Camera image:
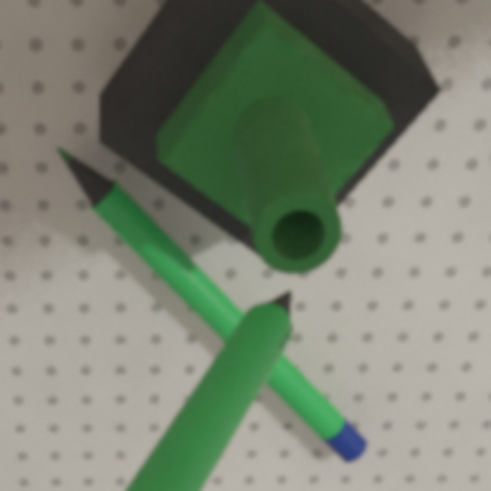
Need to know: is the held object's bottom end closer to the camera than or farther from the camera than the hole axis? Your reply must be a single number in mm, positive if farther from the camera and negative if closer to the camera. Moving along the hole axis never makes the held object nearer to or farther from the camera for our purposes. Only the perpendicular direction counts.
10

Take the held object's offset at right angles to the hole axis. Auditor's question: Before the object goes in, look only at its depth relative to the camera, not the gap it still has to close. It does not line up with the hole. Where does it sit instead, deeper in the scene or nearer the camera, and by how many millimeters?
Deeper in the scene, 10 mm

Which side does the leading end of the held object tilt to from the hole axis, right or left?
right

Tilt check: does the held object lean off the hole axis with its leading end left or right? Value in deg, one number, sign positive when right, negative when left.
19

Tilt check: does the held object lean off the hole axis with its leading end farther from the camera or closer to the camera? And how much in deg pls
farther, 11°

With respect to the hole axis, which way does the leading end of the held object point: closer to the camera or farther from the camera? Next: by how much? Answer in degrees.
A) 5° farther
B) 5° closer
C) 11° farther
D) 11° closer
C

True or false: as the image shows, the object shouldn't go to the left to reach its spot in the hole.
True

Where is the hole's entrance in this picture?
[298, 235]

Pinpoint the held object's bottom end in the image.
[289, 292]

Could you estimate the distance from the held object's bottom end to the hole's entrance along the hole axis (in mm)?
4 mm

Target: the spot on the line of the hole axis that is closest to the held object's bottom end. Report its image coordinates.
[300, 244]

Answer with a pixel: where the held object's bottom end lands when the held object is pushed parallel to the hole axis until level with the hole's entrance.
[287, 282]

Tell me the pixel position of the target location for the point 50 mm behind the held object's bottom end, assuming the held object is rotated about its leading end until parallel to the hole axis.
[322, 431]
